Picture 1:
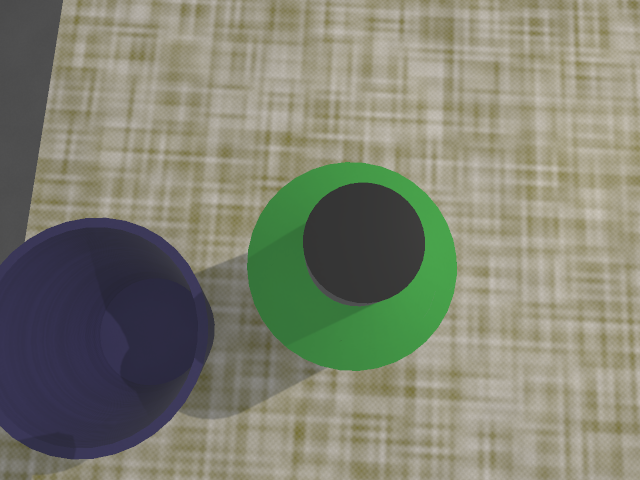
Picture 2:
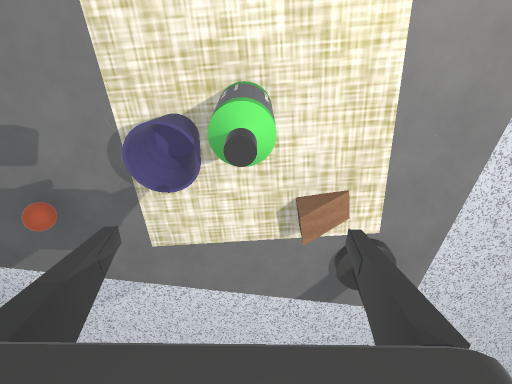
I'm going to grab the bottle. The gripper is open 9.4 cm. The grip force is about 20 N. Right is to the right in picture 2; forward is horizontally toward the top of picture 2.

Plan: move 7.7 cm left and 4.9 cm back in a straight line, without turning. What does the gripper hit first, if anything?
Nothing
